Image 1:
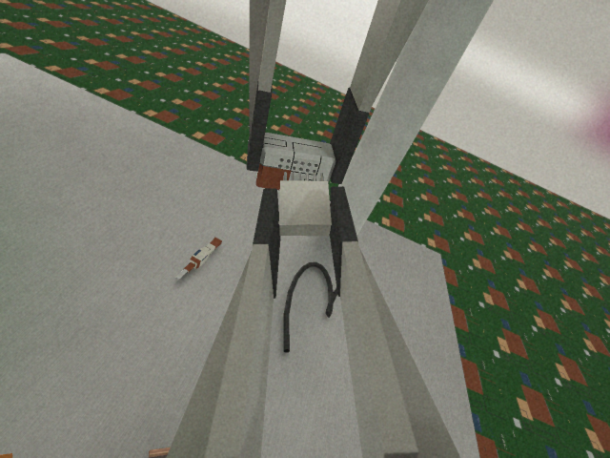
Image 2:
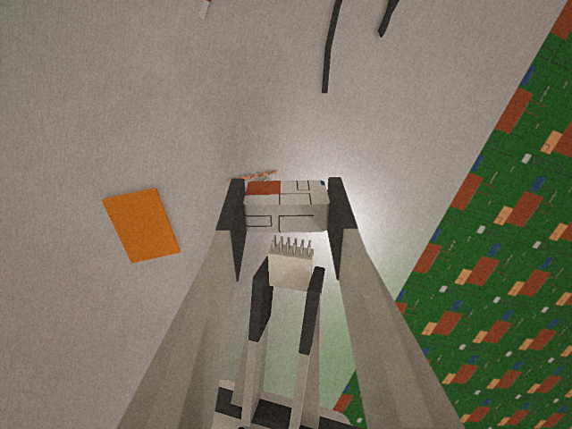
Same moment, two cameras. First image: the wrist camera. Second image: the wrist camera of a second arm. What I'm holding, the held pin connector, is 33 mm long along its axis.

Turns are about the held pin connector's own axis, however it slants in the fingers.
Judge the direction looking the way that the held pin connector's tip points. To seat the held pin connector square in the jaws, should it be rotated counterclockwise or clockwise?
Counterclockwise
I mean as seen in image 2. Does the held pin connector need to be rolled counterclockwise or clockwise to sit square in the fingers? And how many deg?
Clockwise, 4 degrees
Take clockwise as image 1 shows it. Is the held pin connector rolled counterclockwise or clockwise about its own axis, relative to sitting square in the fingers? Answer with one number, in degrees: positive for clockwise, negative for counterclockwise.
4
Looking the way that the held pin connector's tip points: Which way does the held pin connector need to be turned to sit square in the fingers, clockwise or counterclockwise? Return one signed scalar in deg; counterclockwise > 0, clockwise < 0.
4
